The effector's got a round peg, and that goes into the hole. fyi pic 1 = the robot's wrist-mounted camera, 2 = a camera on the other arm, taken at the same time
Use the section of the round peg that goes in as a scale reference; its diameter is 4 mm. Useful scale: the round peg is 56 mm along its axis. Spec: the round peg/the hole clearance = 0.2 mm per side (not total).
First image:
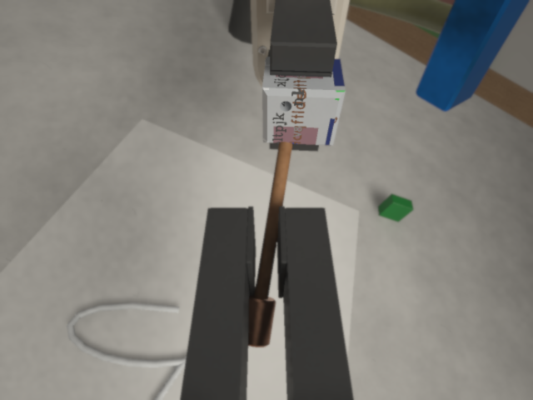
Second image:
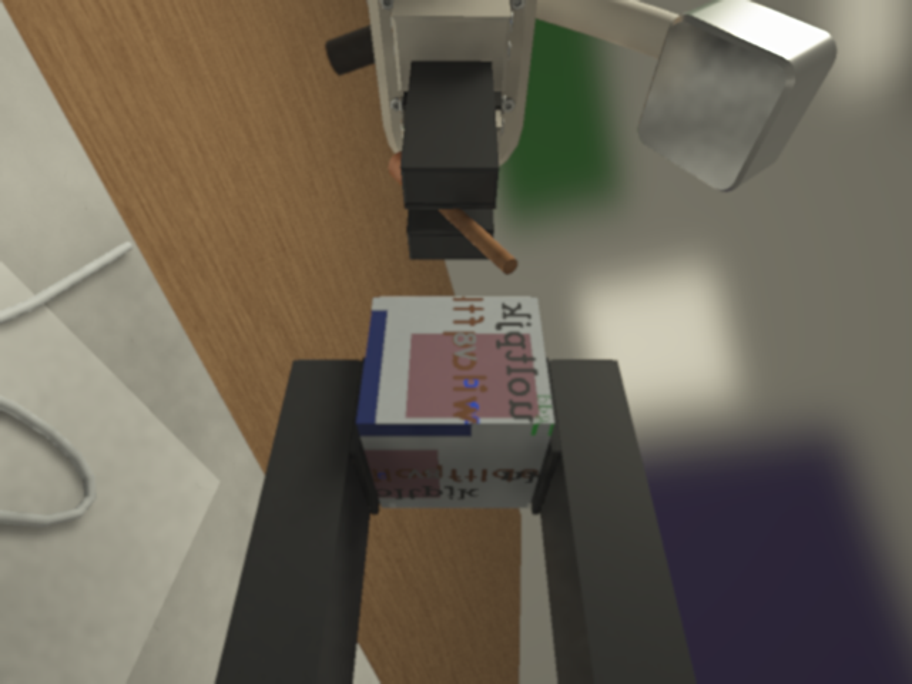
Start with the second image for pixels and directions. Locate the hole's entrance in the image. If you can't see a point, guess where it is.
(490, 366)
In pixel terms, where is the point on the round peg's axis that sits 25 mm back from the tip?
(454, 214)
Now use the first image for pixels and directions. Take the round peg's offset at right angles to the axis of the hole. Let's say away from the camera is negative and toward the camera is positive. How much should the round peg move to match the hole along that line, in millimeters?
-5.4 mm
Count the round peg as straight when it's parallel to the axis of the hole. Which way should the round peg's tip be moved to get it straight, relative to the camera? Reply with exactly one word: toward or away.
away
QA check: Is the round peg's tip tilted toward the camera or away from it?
The tip is tilted 29° toward the camera.
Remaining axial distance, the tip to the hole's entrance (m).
0.0263 m
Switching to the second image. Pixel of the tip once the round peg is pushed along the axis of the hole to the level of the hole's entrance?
(519, 364)
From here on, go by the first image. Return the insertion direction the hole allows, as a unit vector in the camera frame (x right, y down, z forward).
[0.07, -0.79, 0.61]
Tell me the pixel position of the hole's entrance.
(285, 106)
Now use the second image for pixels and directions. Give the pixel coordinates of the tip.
(510, 266)
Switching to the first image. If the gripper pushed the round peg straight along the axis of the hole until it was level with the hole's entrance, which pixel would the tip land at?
(287, 93)
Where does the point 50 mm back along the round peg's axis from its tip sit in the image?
(257, 319)
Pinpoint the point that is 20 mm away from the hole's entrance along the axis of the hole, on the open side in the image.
(284, 143)
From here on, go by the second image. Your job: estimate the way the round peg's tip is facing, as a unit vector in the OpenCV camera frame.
[0.49, 0.61, -0.62]
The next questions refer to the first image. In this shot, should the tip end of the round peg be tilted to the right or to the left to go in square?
It should be tilted to the left.
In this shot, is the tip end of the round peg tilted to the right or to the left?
It's tilted to the right.
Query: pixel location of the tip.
(285, 144)
